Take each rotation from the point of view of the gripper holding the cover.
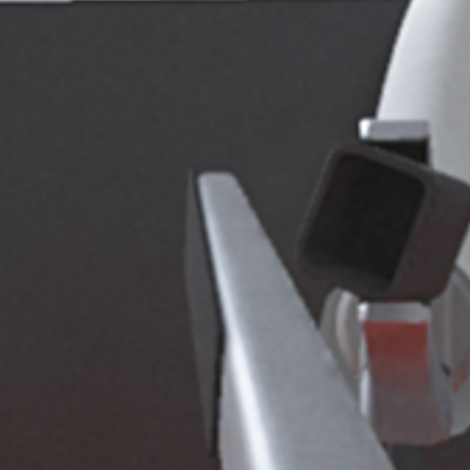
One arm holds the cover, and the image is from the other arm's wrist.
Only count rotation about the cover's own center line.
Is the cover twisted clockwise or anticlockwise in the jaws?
anticlockwise
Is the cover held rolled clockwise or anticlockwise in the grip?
anticlockwise
